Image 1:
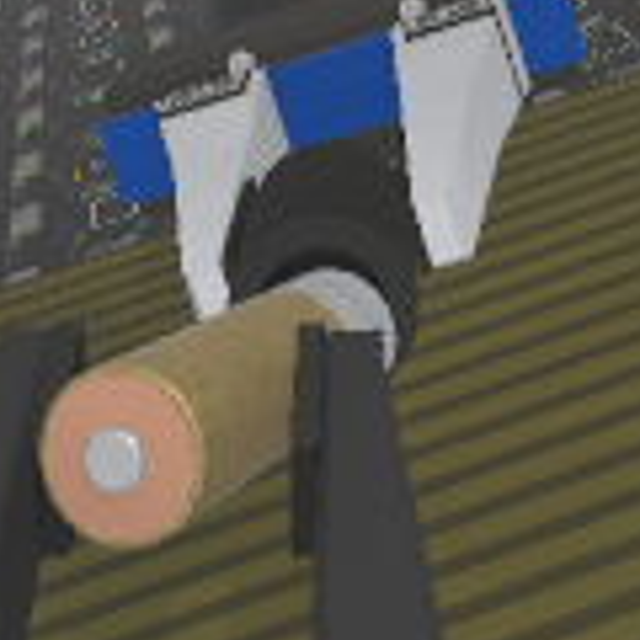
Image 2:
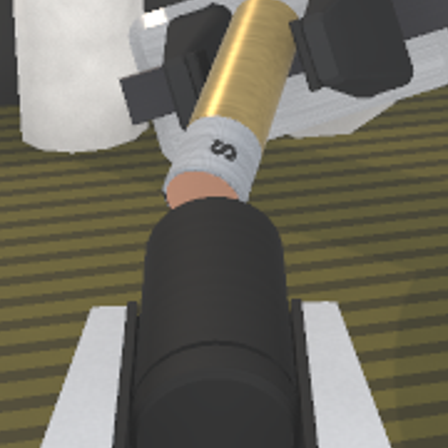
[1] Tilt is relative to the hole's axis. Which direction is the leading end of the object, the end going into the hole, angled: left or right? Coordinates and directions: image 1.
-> right
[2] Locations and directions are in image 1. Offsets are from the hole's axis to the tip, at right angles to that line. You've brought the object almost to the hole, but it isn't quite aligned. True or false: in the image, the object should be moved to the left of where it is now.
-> True
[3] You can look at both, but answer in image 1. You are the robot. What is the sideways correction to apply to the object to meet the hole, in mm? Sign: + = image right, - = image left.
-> -1.3 mm
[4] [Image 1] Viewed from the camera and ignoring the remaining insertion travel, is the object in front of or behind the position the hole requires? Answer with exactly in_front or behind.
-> in_front
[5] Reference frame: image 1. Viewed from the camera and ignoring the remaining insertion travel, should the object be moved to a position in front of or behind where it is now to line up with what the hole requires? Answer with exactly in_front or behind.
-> behind
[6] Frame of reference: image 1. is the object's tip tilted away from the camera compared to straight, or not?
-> yes
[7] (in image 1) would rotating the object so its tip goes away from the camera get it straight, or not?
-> no
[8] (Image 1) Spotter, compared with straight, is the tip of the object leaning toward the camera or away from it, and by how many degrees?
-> Away from the camera, 6.6°
